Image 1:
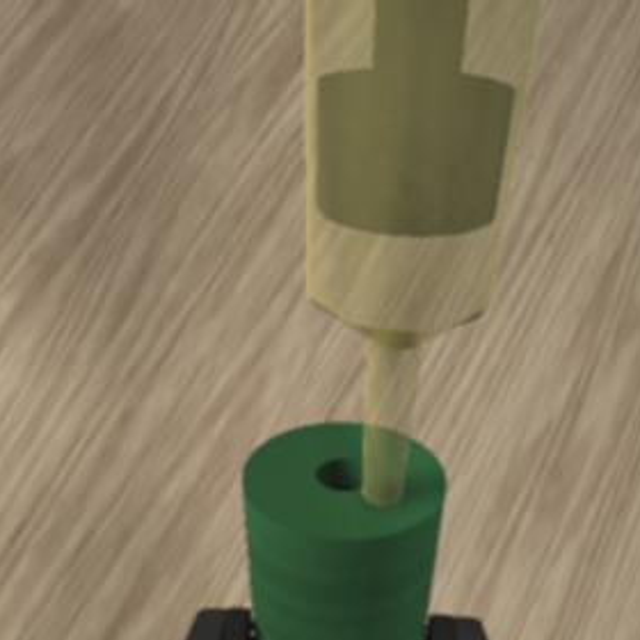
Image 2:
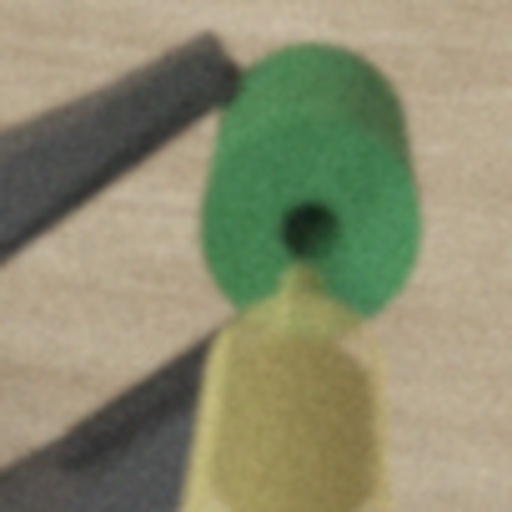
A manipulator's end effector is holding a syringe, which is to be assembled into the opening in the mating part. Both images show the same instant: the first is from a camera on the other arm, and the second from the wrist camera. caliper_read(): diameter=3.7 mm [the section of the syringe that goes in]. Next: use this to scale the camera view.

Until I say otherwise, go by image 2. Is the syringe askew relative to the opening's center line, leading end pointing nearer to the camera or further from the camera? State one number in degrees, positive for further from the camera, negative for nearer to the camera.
-1
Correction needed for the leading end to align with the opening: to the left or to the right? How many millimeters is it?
0.3 mm right
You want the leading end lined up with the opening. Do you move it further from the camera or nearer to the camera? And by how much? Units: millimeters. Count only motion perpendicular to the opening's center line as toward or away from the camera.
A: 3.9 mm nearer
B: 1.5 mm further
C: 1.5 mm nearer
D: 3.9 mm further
A
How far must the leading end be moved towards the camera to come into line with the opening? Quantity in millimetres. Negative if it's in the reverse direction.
3.9
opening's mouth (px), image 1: (344,474)
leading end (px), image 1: (382,493)
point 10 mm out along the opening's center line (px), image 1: (348,356)
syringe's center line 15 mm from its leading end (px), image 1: (397,301)
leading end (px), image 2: (303,284)
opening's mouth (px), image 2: (310,231)
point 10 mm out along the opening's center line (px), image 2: (308,283)
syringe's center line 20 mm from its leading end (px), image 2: (296,409)
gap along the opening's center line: 0.2 mm
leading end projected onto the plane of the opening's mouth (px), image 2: (303,283)
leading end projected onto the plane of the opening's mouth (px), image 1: (382,495)
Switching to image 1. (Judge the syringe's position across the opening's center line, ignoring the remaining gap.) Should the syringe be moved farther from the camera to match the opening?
Yes
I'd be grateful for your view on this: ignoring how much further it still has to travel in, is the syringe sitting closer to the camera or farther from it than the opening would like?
closer
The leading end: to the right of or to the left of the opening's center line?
right
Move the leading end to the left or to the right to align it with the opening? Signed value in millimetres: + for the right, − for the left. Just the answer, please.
-3.0
